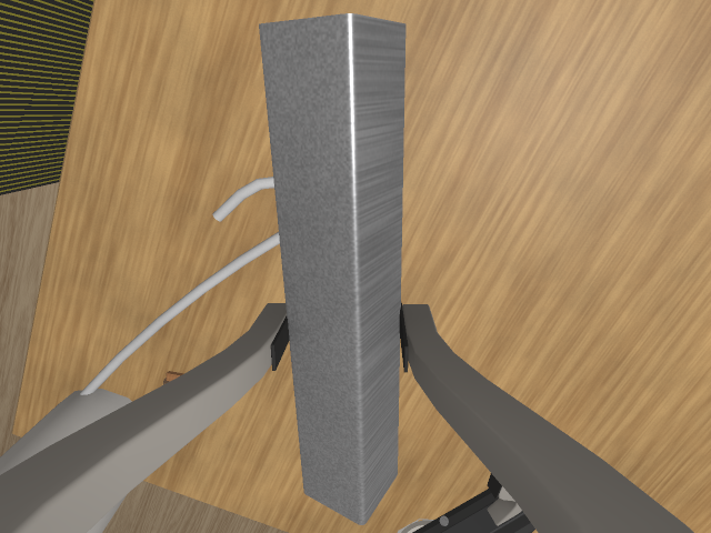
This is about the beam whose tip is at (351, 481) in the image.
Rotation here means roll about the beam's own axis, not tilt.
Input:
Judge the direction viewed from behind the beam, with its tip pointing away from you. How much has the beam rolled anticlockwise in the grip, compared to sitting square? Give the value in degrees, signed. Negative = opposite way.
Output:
-29.5
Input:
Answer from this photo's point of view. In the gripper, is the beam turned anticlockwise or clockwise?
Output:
Clockwise
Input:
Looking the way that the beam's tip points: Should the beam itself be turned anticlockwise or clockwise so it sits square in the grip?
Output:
Anticlockwise
